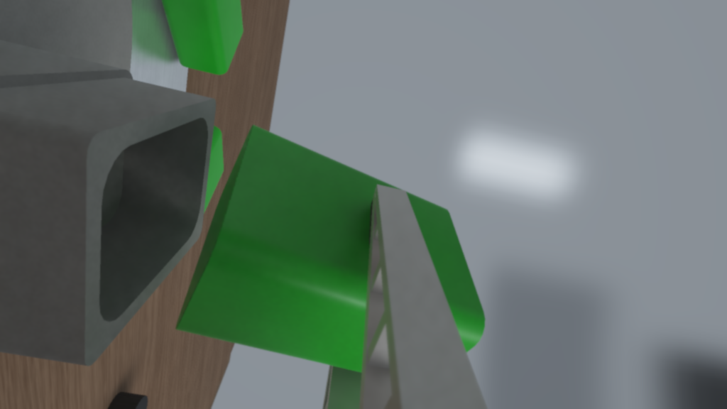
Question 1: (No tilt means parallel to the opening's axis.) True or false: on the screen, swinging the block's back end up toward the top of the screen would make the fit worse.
False
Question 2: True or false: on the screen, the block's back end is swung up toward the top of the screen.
False
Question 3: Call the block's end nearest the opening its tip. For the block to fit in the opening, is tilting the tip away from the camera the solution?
Yes
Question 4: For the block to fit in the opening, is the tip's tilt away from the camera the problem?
No
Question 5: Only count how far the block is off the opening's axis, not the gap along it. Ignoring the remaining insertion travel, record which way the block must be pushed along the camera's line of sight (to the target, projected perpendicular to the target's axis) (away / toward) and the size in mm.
Away, 1.7 mm
